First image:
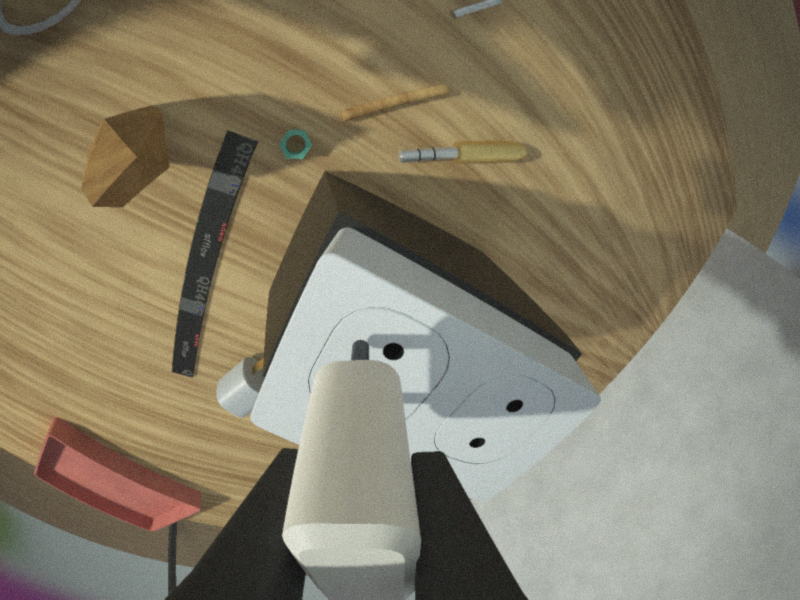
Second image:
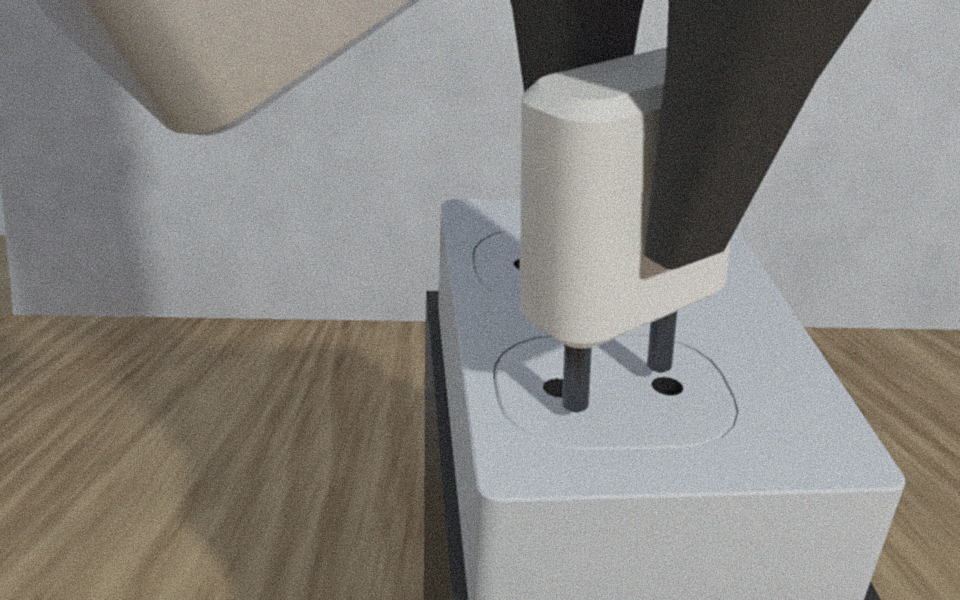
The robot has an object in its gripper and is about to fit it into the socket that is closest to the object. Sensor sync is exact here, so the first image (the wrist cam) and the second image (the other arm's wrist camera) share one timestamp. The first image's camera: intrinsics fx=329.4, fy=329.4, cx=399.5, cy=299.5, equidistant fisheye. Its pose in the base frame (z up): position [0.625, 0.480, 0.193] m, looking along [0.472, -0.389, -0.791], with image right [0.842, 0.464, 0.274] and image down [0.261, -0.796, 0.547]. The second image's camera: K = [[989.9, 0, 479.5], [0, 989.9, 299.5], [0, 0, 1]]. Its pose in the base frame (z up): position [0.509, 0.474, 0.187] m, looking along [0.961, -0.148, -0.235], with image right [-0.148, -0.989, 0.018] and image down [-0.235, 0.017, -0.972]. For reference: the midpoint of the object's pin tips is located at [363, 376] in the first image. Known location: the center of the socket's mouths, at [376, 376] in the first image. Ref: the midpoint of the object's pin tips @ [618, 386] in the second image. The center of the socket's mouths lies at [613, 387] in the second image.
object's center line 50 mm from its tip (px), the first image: [360, 564]
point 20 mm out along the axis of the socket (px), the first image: [371, 431]
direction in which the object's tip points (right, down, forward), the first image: [-0.07, -0.40, 0.91]
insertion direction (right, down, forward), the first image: [-0.01, -0.43, 0.90]
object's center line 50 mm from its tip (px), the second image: [637, 96]
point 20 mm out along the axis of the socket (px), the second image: [628, 287]
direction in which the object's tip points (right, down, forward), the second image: [0.01, 0.87, 0.49]
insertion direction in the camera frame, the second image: [-0.05, 0.85, 0.52]
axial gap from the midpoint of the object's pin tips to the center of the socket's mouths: 3 mm
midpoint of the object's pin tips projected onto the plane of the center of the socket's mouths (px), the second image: [616, 400]
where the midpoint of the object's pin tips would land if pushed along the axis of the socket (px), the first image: [364, 370]
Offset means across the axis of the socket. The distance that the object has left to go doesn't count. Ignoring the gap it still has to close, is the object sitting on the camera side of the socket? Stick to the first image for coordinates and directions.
Yes
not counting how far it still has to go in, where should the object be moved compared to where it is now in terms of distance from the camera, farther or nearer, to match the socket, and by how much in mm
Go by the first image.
farther, 2 mm
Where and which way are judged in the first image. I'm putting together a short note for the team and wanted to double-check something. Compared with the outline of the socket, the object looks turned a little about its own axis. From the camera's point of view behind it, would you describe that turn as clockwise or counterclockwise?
Counterclockwise
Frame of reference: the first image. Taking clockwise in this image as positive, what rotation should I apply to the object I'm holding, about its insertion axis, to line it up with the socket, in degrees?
+31°
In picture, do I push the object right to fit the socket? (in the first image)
Yes
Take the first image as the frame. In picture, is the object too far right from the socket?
No
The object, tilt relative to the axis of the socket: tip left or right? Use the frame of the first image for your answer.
left
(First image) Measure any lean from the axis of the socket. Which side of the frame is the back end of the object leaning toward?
Right
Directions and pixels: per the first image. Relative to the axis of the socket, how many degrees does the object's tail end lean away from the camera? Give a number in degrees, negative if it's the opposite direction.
-2
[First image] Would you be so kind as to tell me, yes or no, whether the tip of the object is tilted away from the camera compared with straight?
Yes
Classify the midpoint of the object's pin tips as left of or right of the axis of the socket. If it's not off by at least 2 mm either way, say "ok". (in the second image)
ok
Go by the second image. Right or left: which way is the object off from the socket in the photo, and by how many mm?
Right, 1 mm
